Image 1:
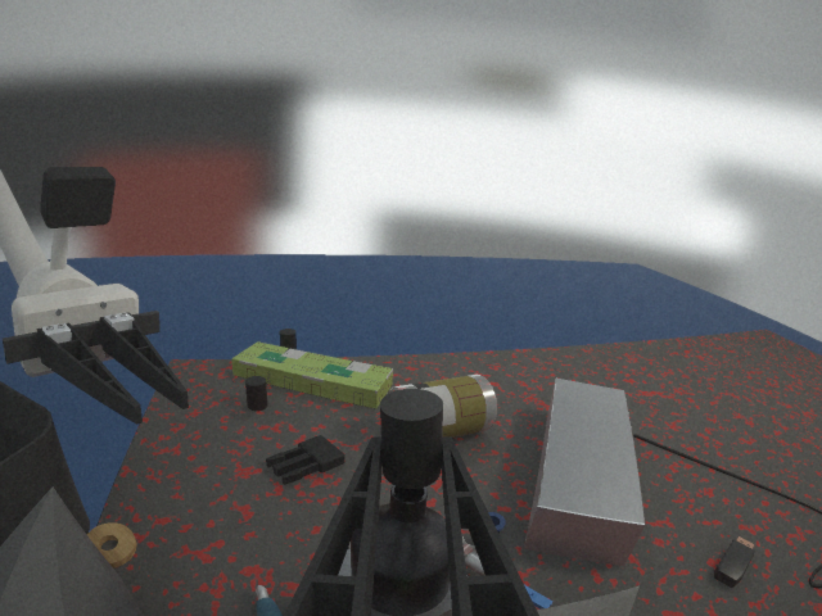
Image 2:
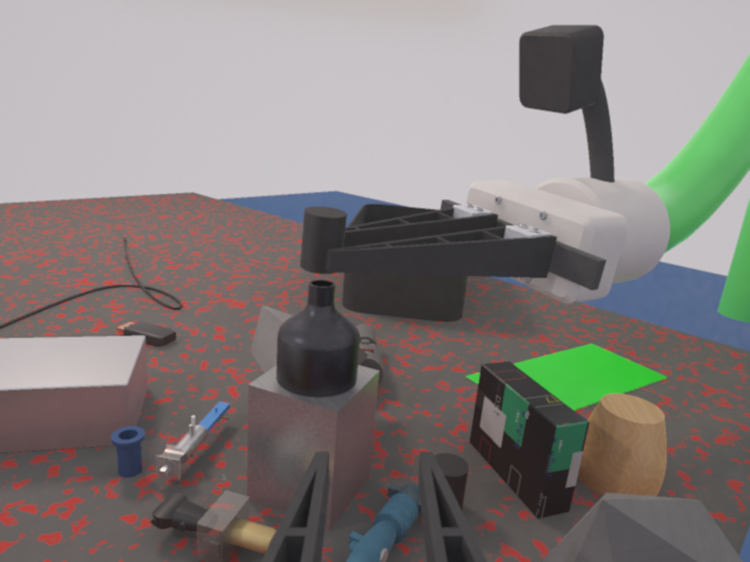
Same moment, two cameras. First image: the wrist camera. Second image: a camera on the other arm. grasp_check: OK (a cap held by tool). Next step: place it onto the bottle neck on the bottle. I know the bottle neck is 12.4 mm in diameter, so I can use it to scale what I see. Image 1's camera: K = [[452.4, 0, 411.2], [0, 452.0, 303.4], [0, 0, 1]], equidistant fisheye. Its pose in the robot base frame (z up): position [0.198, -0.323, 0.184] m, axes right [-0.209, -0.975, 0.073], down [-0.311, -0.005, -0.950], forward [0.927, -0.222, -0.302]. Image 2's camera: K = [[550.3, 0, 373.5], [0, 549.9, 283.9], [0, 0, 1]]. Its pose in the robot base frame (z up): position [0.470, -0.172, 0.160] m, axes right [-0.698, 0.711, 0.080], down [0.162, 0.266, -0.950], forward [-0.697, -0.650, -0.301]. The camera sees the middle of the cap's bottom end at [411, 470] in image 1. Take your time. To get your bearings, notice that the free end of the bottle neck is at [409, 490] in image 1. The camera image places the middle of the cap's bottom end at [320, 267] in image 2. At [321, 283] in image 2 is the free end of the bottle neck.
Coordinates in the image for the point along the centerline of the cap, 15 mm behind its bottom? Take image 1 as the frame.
[411, 433]

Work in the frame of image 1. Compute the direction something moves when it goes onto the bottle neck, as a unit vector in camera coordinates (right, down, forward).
[-0.07, 0.95, 0.30]

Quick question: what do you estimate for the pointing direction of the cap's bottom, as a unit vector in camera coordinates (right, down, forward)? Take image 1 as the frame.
[0.00, 0.95, 0.31]

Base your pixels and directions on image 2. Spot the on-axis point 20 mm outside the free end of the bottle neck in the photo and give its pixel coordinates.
[324, 241]

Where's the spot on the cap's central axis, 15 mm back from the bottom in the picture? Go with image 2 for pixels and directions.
[323, 235]

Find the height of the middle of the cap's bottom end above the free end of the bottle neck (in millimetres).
8 mm

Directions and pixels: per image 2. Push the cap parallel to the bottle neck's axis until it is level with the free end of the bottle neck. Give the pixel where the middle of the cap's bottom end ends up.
[319, 283]

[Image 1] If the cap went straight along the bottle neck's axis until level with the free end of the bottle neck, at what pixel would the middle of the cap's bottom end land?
[409, 488]

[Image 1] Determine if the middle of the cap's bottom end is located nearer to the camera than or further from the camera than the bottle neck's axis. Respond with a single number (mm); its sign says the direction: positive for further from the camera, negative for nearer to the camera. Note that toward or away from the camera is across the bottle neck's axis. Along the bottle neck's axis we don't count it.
1

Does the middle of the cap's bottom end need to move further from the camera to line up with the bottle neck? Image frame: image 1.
No

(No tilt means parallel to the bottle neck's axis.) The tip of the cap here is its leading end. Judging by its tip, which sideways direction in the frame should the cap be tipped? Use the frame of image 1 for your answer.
Left

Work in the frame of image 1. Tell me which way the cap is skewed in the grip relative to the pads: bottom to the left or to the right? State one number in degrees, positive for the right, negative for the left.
0

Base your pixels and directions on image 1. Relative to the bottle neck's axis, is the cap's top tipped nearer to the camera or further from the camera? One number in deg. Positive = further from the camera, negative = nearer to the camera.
-1
